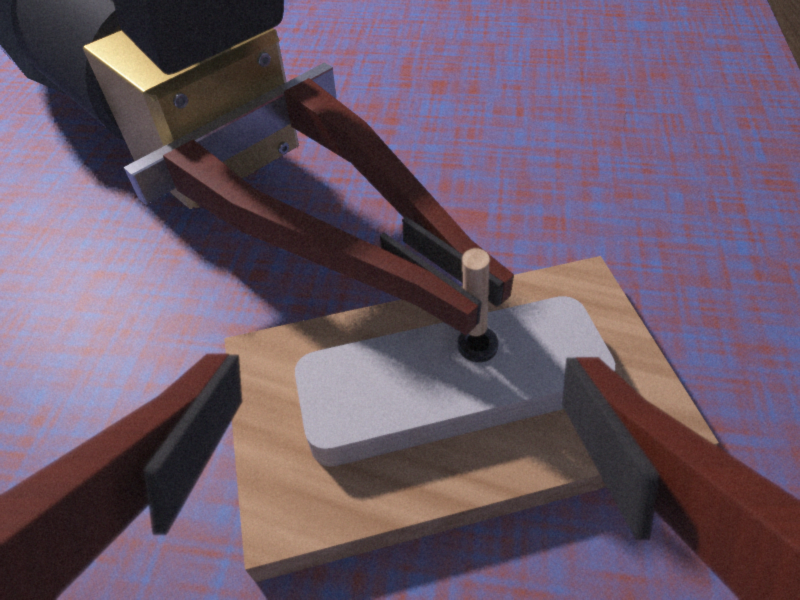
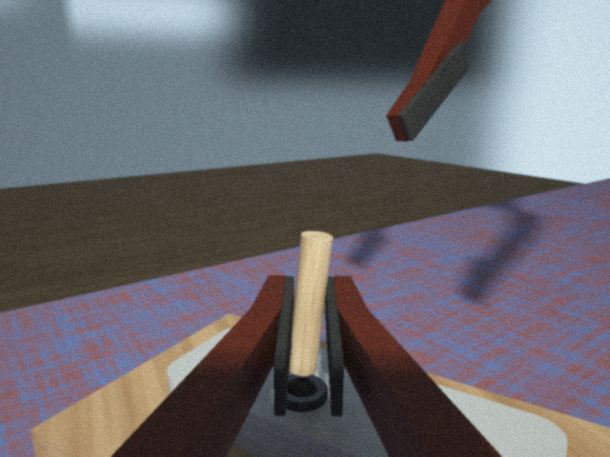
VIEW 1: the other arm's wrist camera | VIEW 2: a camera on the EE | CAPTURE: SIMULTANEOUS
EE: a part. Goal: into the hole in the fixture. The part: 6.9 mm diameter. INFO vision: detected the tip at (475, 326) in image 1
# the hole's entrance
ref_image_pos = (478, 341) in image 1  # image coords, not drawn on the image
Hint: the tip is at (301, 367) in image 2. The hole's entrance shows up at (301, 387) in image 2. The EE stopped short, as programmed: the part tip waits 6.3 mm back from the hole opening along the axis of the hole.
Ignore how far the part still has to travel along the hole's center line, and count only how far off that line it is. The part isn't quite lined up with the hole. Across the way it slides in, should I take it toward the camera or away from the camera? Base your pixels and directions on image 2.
away
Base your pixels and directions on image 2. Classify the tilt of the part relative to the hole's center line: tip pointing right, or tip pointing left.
Left
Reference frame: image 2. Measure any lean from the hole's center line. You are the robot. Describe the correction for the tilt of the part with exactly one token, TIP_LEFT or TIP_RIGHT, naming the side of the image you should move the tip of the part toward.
TIP_RIGHT
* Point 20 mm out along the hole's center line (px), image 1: (482, 300)
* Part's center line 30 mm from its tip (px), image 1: (475, 264)
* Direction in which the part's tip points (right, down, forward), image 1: [0.10, 0.57, 0.82]
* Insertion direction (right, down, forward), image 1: [0.03, 0.63, 0.78]
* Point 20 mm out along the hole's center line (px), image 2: (302, 311)
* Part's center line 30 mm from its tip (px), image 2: (315, 246)
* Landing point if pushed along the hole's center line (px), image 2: (301, 390)
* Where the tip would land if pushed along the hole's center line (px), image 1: (474, 338)
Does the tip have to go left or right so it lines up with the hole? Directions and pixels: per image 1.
Right
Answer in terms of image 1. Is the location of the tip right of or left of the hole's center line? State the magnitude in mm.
Left, 1 mm
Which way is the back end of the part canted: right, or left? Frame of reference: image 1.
It's canted left.
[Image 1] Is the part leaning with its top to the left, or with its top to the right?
Top to the left
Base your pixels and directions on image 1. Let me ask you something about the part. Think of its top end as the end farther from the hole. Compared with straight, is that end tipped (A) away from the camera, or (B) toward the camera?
B
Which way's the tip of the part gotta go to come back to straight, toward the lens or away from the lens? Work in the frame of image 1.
Toward
